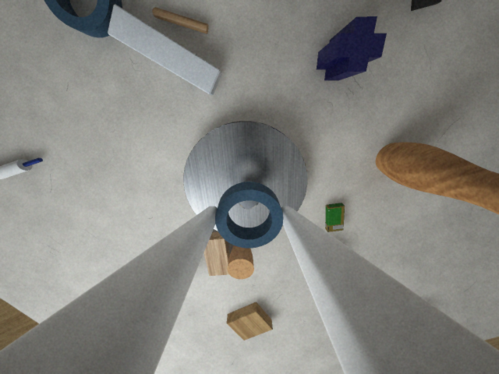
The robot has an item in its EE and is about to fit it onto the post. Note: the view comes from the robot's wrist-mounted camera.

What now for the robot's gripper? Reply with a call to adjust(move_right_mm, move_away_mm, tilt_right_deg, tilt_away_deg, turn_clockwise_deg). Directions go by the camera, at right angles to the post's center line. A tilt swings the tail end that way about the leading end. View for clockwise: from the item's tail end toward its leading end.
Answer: adjust(-0.4, 1.8, -1, 0, 0)
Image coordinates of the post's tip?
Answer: x=248, y=200
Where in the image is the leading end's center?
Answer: x=249, y=210
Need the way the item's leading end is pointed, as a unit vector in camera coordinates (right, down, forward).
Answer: [-0.02, -0.38, 0.92]
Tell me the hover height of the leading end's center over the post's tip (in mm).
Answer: 19.2
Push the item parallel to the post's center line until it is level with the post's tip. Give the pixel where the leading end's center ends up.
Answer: x=248, y=198
